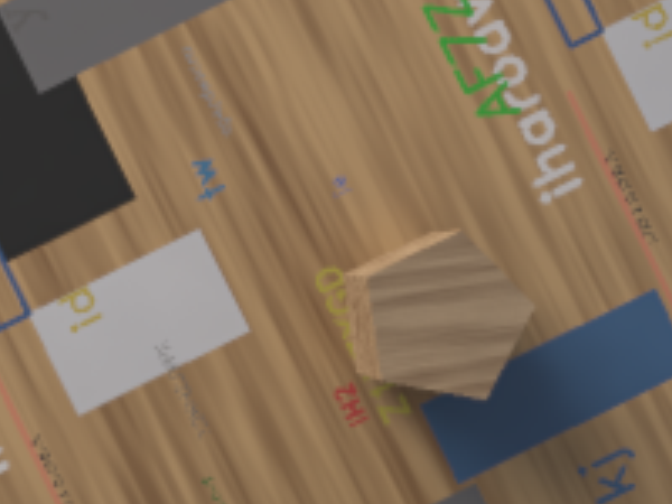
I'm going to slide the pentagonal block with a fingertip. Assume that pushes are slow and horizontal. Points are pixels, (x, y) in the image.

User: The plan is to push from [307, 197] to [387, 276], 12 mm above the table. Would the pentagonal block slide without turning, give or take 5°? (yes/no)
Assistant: yes
